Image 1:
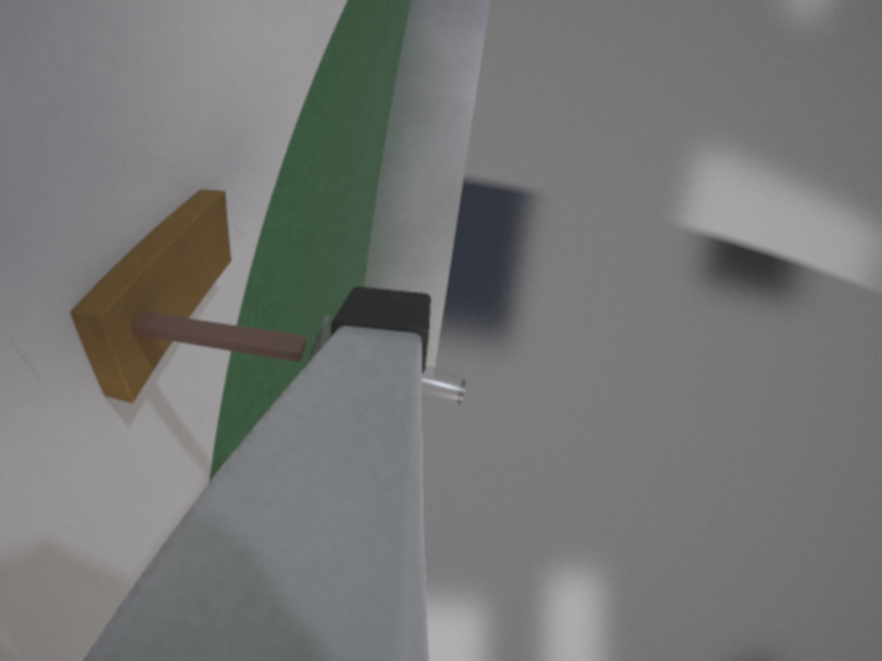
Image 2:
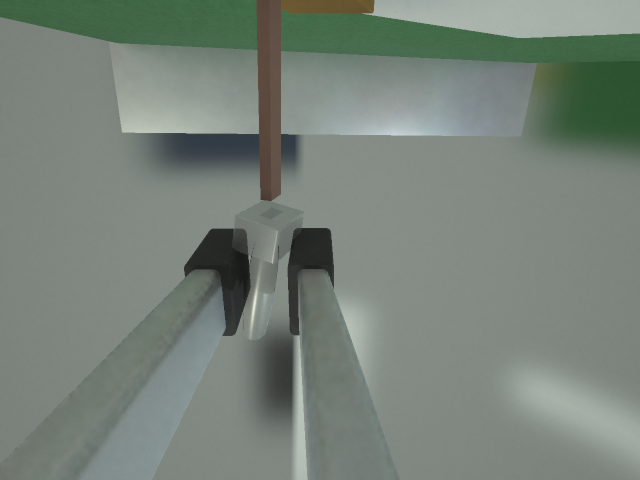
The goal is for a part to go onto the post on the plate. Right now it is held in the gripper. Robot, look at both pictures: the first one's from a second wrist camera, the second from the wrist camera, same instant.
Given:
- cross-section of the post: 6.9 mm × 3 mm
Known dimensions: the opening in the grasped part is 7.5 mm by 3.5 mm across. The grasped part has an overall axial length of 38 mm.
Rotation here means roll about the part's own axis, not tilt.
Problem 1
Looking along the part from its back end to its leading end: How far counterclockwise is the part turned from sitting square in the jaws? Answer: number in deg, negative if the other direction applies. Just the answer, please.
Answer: 20
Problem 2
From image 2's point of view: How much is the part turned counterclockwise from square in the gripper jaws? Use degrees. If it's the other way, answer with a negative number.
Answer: -20
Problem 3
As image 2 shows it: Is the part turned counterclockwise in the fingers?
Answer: no
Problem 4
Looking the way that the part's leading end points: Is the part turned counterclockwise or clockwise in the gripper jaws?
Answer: counterclockwise
